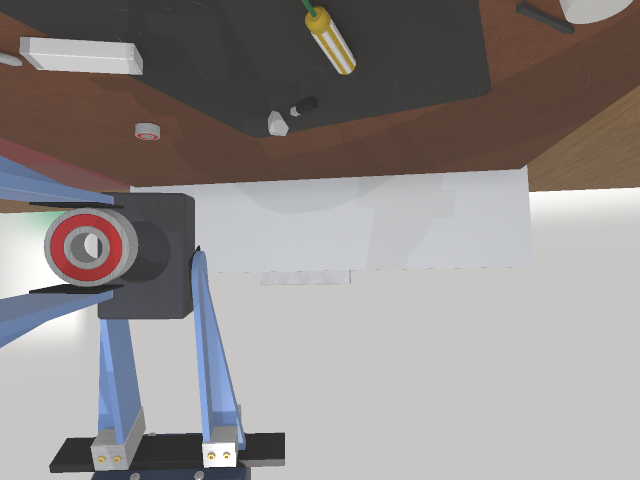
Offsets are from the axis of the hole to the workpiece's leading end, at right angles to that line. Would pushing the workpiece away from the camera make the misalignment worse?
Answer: Yes
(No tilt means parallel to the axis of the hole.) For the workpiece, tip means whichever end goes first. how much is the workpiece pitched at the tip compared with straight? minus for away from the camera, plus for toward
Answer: -4.1°
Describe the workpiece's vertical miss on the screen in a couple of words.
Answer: Too far up
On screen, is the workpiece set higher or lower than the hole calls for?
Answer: higher
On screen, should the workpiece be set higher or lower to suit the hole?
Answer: lower
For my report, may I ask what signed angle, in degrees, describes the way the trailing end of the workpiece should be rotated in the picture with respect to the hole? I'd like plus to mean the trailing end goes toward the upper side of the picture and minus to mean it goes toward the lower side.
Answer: +4.2°
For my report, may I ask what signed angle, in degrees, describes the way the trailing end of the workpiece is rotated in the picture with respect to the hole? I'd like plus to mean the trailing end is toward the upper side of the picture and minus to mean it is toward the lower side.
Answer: -4.2°
